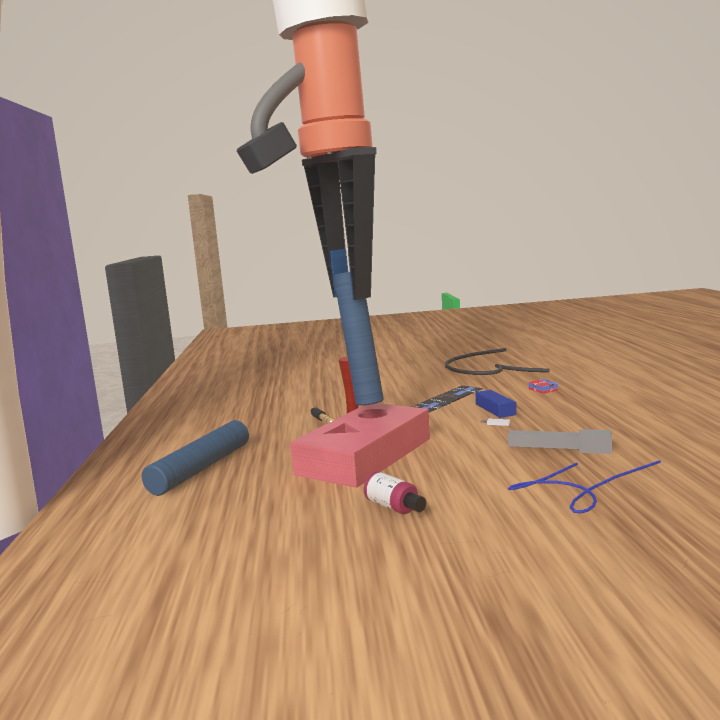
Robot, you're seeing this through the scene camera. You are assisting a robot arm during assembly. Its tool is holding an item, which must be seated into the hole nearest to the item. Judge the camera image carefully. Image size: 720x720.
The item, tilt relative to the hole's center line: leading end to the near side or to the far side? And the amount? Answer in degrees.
8 deg to the near side

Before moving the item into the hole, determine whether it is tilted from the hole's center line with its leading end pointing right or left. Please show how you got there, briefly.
Leading end at (370, 402)
50 mm back along its center line: (360, 349)
If it were straight, that would be at (366, 349)
The difference has a component of 5.6 px left
At about 1.1 px/mm, that's 5.6 / 1.1 = 5.1 mm
Its rear end leans asin(5.1 / 50) = 6° that way, so its leading end points right
Final answer: Right

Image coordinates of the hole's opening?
(372, 413)

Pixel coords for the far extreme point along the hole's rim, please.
(372, 409)

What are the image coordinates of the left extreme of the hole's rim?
(358, 414)

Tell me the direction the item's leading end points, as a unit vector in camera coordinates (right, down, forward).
[0.17, 0.98, 0.07]

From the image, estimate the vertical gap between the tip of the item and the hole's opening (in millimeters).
10.3
